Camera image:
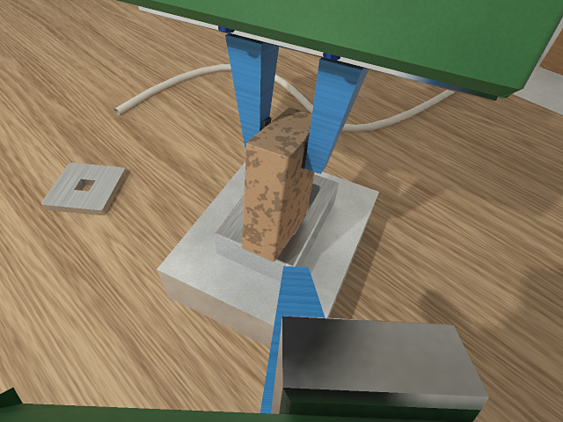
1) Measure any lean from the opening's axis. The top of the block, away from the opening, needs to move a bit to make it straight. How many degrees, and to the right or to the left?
2.8° to the left
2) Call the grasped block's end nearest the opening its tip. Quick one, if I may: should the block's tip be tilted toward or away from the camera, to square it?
Away
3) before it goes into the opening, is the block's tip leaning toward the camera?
yes
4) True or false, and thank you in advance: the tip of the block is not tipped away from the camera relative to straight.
True
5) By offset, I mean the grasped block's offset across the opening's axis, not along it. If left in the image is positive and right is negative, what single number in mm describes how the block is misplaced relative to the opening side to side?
+7 mm
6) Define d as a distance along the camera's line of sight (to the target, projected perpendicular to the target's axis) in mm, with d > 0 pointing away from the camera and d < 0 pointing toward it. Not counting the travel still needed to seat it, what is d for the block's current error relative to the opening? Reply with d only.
-23
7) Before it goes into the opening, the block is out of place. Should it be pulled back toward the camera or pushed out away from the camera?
Pushed out
